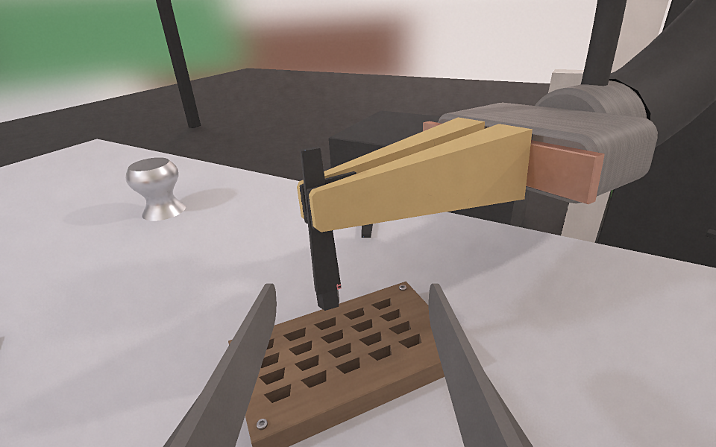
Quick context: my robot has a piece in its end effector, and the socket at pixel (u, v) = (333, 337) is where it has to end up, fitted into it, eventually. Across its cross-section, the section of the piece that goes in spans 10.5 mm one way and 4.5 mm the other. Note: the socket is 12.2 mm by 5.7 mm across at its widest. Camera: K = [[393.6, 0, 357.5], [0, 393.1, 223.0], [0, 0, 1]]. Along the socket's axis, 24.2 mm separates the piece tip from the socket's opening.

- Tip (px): (330, 306)
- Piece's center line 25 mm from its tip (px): (324, 259)
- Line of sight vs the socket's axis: 44°
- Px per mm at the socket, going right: 2.0
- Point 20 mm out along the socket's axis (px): (330, 306)
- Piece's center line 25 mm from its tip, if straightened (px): (325, 261)
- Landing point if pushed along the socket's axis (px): (334, 343)
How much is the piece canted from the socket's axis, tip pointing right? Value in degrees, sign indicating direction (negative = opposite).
1
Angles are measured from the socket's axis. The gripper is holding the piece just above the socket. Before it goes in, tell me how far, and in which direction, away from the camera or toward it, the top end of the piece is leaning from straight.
5 degrees, away from the camera
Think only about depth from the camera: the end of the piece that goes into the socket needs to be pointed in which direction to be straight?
Away from the camera
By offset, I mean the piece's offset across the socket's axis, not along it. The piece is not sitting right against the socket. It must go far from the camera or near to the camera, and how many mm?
Far from the camera, by 4.5 mm.
